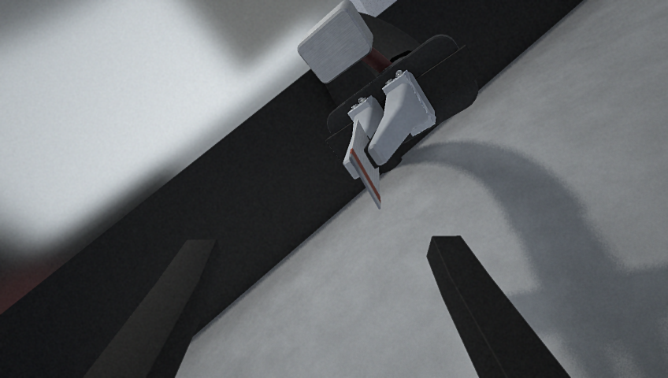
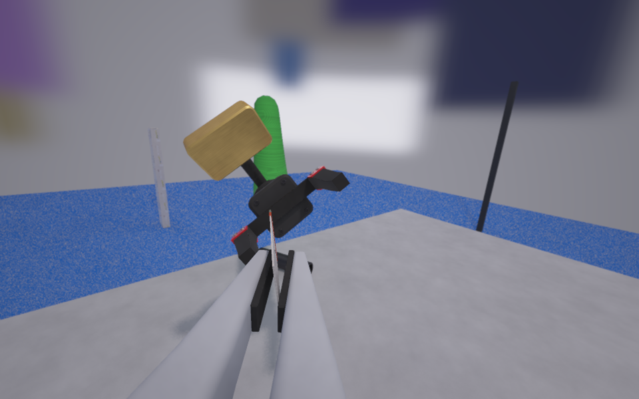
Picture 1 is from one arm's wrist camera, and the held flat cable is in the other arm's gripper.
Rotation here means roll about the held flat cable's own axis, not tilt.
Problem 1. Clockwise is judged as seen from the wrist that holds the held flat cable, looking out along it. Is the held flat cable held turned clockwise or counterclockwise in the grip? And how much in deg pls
counterclockwise, 8°
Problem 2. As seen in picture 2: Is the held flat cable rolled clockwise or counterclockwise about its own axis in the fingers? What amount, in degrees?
counterclockwise, 8°
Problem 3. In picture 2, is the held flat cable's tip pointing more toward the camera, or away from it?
away
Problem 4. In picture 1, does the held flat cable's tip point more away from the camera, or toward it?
toward
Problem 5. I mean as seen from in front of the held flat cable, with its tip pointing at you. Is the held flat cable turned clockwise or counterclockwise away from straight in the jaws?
clockwise
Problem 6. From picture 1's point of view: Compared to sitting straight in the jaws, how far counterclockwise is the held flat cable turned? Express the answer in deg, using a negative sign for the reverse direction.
-8
